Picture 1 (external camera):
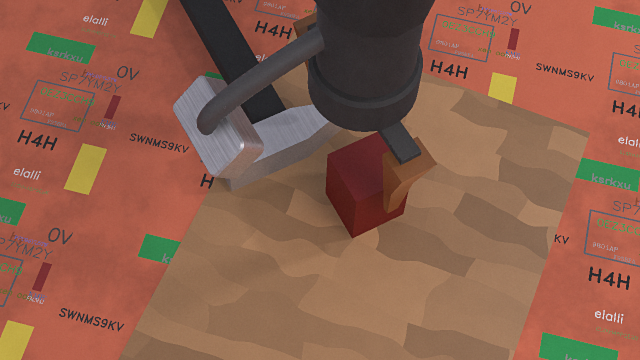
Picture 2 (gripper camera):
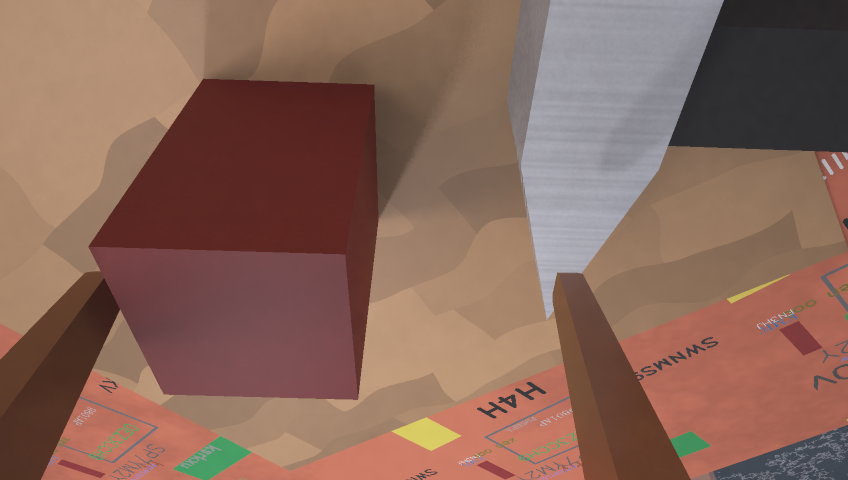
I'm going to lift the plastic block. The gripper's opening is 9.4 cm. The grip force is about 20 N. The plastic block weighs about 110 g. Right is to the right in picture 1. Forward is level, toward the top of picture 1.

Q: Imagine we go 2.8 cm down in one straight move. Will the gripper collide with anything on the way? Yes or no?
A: Yes
